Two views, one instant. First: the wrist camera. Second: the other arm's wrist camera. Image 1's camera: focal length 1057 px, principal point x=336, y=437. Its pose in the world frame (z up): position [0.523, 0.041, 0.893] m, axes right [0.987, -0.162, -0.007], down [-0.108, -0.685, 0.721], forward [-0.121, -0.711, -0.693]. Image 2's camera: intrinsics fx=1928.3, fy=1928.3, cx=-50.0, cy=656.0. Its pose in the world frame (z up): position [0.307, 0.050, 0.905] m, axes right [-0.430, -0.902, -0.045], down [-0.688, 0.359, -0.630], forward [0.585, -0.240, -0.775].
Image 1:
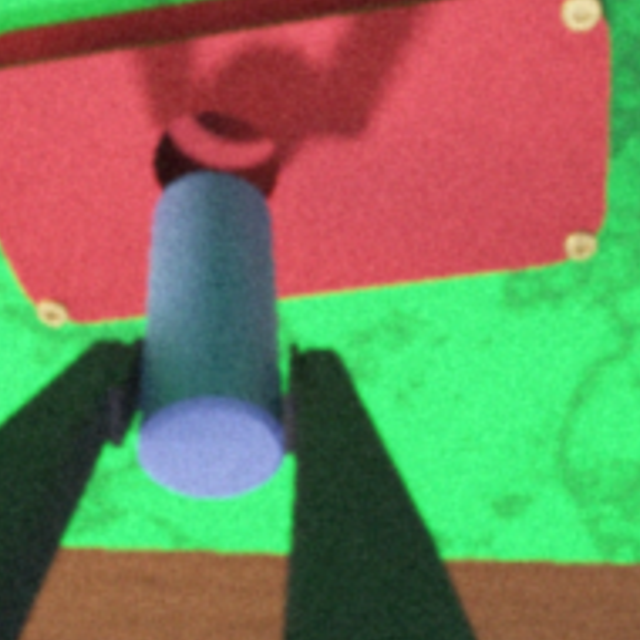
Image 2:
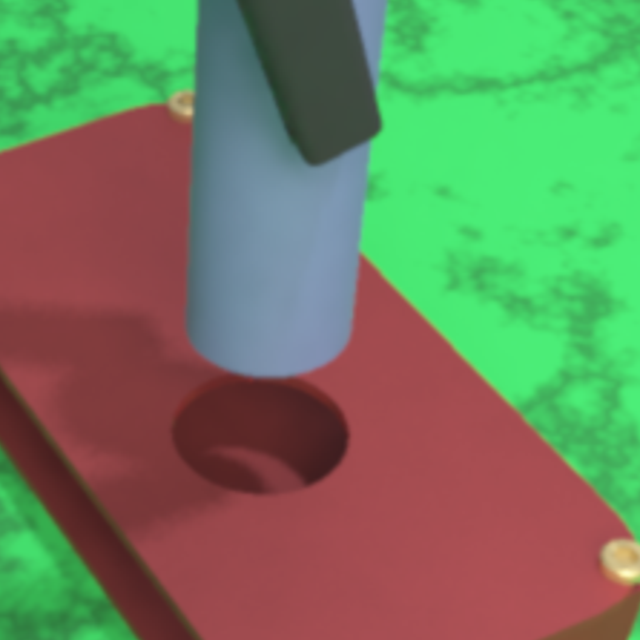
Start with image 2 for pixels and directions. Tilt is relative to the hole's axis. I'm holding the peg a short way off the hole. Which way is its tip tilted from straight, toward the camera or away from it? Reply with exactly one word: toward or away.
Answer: toward

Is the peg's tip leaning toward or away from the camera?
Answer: It's leaning toward the camera.

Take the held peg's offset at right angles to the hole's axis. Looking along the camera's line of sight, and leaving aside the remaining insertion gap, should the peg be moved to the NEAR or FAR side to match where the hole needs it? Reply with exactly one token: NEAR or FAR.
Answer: NEAR

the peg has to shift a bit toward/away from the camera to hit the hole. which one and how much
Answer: toward, 0.9 mm

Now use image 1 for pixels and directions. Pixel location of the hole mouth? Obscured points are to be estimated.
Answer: x=216, y=169

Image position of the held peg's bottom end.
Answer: x=213, y=220

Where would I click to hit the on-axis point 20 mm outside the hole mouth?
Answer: x=207, y=225

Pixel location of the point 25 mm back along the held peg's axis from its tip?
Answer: x=213, y=302

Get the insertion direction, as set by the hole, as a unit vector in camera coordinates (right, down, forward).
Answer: [0.01, -0.72, 0.69]

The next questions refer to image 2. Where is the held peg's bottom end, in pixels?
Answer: x=267, y=332

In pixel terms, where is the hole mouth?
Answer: x=260, y=431

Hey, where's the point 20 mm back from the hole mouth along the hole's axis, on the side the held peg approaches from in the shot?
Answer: x=271, y=328

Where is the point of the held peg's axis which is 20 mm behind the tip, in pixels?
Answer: x=276, y=211

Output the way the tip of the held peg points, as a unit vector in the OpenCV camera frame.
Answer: [0.06, 0.69, 0.72]

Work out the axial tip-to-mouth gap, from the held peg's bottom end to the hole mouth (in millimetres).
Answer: 18.3

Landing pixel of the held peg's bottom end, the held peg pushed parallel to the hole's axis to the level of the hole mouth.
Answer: x=256, y=426

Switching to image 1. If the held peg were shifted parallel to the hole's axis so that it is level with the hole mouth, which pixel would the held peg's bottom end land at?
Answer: x=221, y=169
